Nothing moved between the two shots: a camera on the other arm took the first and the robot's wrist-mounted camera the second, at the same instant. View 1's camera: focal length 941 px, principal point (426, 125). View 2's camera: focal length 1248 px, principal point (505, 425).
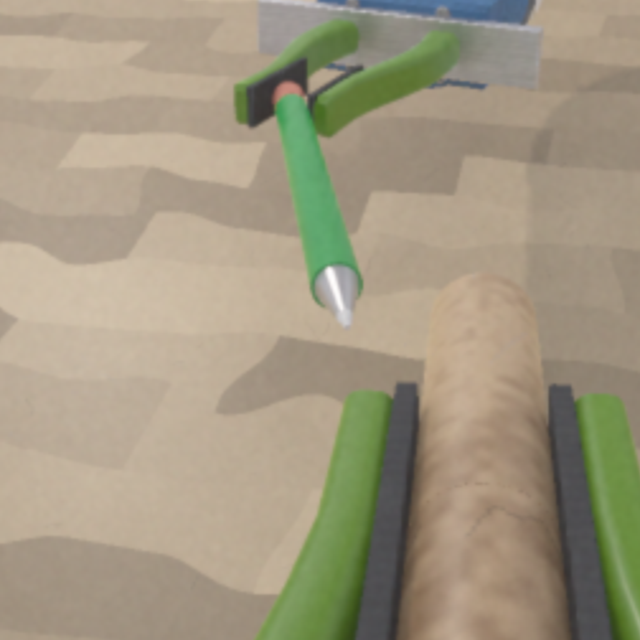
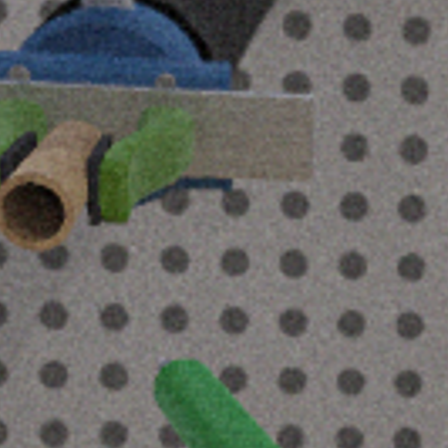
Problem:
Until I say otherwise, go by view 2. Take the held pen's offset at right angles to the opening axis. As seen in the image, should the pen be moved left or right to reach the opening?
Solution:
Left
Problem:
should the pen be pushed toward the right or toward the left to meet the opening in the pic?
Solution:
toward the left
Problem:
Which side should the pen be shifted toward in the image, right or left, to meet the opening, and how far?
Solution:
Left, 20 mm
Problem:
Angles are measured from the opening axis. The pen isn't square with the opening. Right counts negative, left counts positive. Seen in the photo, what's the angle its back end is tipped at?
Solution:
-15.1°
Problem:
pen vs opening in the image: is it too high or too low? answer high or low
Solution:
low
